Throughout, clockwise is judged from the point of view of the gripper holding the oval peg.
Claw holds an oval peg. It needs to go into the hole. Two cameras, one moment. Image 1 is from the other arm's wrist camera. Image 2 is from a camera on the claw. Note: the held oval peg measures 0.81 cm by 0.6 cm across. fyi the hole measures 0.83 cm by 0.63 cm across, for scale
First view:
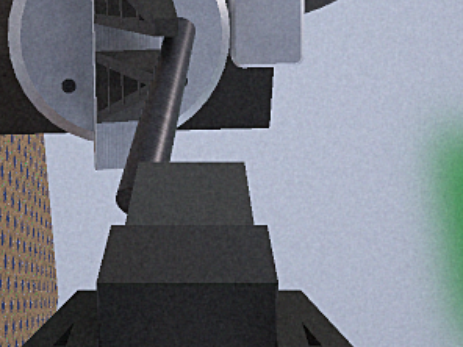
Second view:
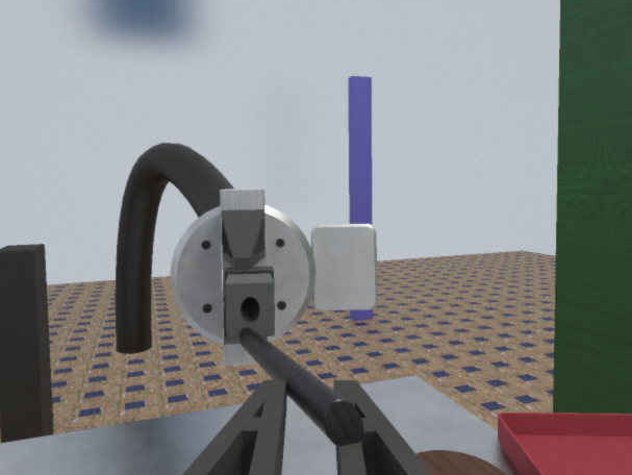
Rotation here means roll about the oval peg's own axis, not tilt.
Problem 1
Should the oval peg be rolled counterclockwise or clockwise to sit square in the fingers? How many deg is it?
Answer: 28° clockwise
